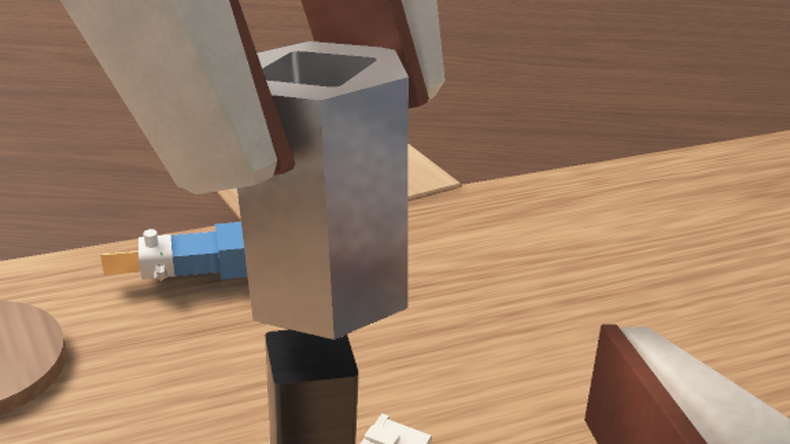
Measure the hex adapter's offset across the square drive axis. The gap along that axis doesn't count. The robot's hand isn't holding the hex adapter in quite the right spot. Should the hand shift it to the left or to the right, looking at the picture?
It should shift it to the left.
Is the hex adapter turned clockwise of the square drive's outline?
Yes.
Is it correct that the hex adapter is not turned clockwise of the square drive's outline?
No
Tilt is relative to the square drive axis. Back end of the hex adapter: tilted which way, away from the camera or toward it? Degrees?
Away from the camera, 5°
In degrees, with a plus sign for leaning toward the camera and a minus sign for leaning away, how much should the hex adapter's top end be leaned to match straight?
+5°
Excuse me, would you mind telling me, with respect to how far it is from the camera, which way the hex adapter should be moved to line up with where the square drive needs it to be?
Nearer the camera
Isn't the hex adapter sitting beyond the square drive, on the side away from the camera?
Yes
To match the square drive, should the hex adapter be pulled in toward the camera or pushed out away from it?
Pulled in
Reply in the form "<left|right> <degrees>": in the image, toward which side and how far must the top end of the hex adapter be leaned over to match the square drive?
right 3
